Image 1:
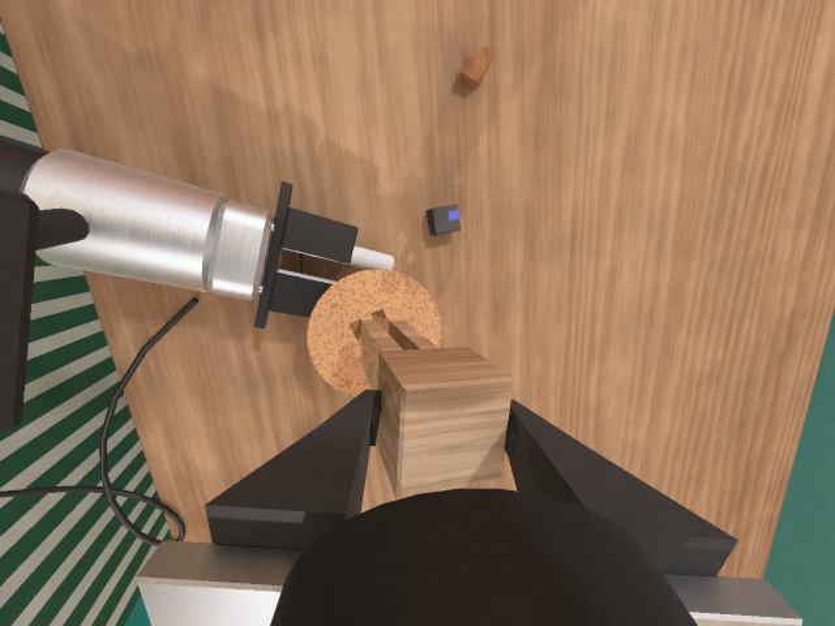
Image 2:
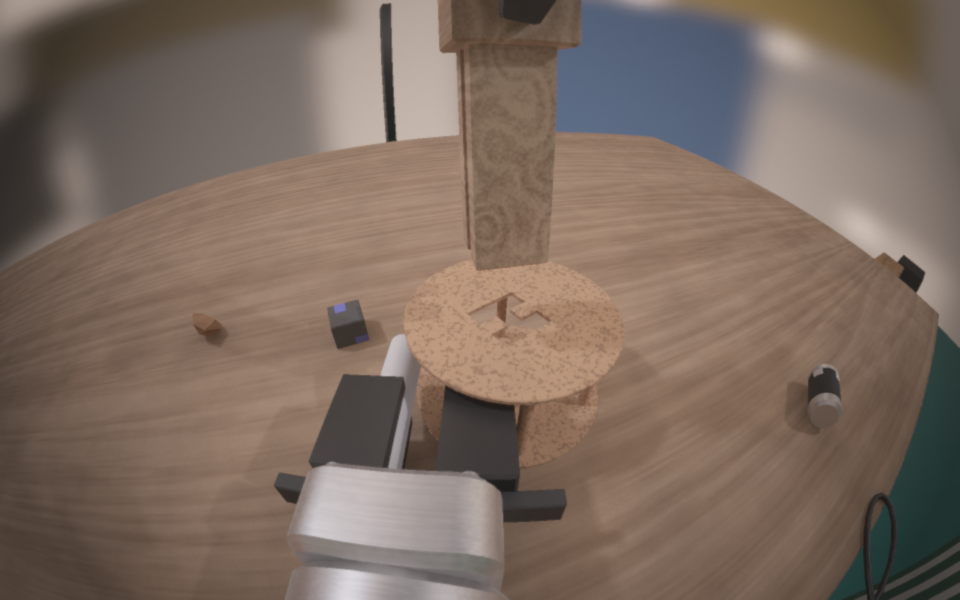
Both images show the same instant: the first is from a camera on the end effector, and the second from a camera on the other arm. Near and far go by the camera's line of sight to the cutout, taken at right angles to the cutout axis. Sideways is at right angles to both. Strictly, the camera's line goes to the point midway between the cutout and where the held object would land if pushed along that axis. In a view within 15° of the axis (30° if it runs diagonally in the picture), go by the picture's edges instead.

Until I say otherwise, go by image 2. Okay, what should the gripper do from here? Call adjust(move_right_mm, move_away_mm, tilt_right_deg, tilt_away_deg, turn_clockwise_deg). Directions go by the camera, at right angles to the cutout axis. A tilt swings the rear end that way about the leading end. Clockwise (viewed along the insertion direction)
adjust(3.5, 0.6, 2, -3, -27)
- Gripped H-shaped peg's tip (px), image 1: (381, 340)
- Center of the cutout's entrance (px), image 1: (373, 332)
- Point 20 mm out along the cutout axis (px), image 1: (378, 341)
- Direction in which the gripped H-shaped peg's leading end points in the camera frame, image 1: [-0.29, -0.20, 0.94]
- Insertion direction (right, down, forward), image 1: [-0.24, -0.22, 0.95]
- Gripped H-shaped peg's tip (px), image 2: (503, 252)
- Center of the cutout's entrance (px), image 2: (509, 317)
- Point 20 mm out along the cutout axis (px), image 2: (512, 272)
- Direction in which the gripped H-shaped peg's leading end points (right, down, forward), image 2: [0.02, 0.82, 0.57]
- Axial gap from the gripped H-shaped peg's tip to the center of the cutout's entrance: 28.2 mm
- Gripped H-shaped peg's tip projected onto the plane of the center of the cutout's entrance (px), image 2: (499, 317)
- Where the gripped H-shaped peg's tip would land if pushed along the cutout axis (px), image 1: (374, 326)
